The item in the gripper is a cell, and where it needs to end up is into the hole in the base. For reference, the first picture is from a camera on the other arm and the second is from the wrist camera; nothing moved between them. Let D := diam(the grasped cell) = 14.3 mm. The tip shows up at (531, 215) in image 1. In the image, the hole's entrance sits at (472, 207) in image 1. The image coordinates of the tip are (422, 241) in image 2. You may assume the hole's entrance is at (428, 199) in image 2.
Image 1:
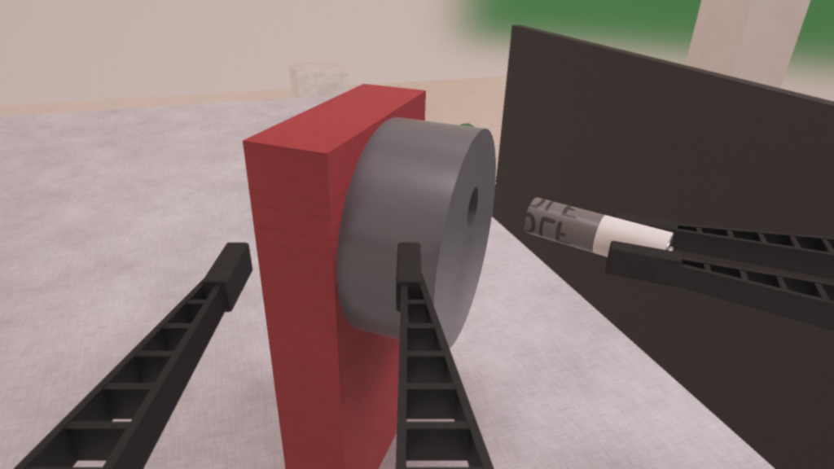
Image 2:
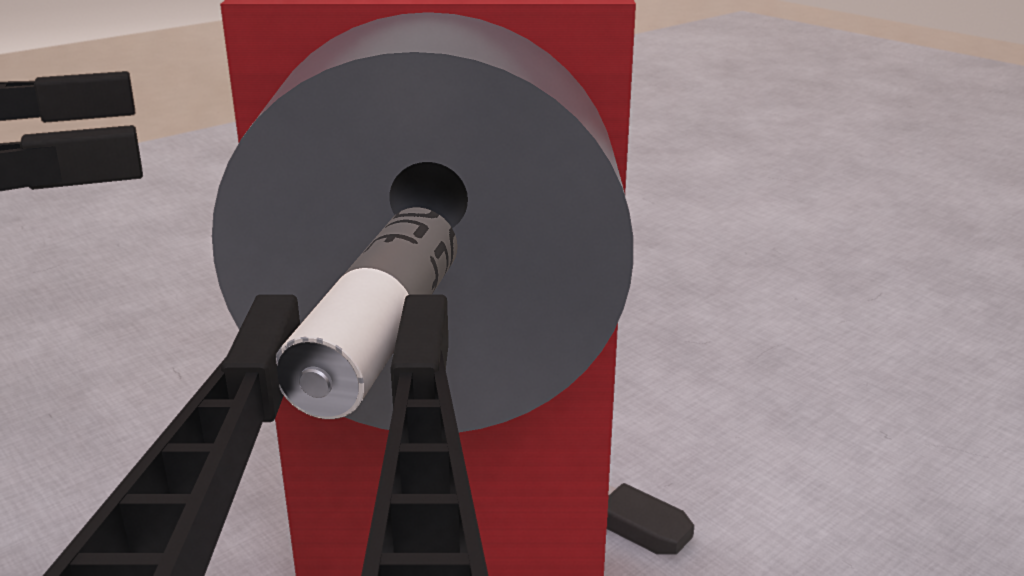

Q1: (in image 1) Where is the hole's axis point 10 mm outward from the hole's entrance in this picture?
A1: (497, 211)
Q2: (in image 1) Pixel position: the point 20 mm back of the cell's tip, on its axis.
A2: (581, 229)
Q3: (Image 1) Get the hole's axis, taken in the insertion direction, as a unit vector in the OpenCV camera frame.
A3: [-0.94, -0.18, 0.30]
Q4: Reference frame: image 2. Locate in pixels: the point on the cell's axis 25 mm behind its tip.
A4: (376, 301)
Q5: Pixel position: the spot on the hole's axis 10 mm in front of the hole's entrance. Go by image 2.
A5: (425, 217)
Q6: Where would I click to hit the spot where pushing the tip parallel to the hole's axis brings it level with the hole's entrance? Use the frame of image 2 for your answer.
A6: (430, 195)
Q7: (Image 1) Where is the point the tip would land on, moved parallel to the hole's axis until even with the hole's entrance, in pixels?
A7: (473, 205)
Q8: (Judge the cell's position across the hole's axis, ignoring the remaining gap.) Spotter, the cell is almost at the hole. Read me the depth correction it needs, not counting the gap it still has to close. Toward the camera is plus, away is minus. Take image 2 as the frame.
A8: -1 mm
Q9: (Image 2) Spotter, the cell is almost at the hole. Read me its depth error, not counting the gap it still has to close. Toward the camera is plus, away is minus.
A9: +1 mm
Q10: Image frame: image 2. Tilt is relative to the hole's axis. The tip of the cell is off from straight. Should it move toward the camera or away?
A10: away
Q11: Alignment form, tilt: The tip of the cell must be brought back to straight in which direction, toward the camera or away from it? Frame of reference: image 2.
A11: The tip must be brought back 3° away from the camera.
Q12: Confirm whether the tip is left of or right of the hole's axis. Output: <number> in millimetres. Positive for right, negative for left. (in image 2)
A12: 0
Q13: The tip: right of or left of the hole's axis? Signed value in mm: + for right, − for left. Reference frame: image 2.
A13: 0
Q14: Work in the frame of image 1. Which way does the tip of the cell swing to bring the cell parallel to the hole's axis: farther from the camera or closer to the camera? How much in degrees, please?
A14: 12° closer
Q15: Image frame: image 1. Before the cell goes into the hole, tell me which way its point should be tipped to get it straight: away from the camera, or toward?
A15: Toward
